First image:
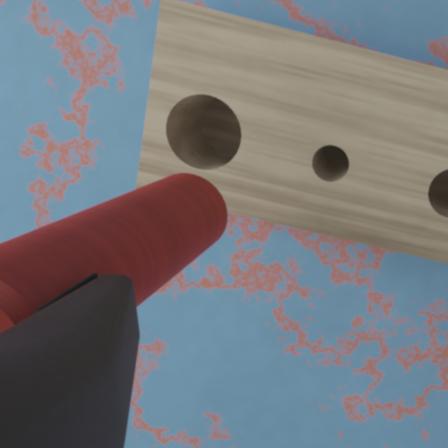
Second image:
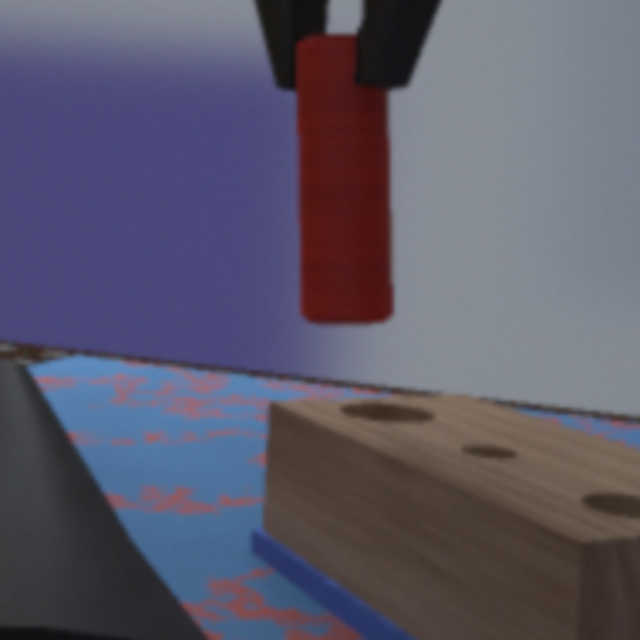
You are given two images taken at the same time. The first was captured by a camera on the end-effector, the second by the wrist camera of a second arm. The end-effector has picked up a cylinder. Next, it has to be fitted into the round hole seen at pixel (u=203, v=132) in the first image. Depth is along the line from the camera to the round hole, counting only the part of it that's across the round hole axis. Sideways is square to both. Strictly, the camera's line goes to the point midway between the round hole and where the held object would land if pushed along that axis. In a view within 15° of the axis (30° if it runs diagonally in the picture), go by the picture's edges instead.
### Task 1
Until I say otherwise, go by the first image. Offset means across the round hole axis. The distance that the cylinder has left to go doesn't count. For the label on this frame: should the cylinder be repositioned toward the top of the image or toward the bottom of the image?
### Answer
Top

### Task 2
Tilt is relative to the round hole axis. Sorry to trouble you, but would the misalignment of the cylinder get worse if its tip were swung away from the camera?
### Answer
No

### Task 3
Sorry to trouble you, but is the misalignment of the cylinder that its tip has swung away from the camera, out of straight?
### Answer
No

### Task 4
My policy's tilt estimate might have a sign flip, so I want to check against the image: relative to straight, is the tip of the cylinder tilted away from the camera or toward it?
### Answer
The tip is tilted toward the camera.
